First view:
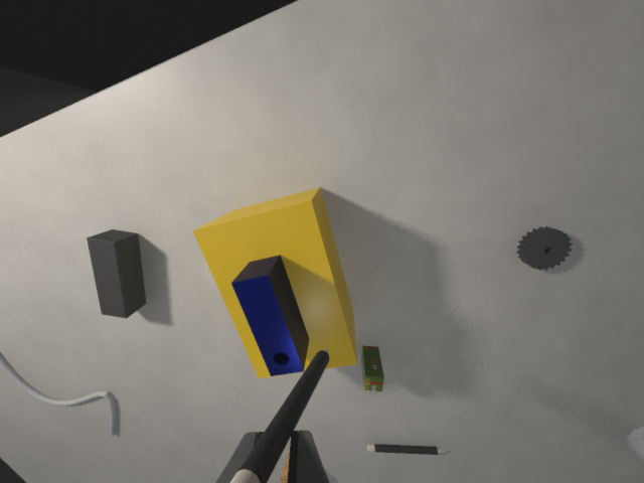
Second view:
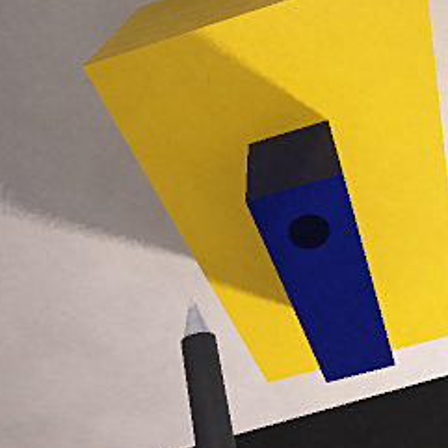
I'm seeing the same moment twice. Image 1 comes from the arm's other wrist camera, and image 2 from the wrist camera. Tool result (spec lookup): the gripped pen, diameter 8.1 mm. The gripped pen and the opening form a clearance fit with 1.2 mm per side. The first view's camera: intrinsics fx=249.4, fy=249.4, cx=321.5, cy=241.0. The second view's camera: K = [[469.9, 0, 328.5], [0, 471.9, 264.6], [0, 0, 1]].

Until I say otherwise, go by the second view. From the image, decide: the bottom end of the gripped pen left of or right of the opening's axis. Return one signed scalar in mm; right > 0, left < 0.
-27.9
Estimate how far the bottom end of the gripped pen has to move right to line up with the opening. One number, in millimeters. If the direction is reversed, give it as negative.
+27.9
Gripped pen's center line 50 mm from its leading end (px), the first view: (298, 398)
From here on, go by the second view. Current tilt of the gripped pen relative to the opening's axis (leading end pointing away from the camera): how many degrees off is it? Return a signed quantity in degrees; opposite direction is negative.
-18.8
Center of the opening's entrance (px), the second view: (309, 232)
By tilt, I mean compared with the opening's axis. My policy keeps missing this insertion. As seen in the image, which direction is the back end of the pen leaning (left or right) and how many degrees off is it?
Right, 12.9 degrees
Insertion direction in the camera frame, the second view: [-0.11, -0.63, 0.77]
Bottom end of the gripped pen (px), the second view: (191, 298)
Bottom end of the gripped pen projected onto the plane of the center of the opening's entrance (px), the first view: (327, 343)
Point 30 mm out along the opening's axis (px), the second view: (321, 321)
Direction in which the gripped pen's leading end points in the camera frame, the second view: [-0.28, -0.83, 0.48]
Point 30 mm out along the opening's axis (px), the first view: (268, 402)
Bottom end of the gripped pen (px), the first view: (327, 349)
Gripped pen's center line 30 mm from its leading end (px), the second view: (211, 418)
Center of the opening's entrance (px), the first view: (281, 358)
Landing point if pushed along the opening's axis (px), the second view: (193, 285)
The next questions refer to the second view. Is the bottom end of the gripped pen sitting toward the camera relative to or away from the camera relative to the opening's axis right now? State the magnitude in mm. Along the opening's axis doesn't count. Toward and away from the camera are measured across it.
Away, 17.9 mm
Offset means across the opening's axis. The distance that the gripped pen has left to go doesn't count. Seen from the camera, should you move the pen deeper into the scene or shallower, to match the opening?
Shallower
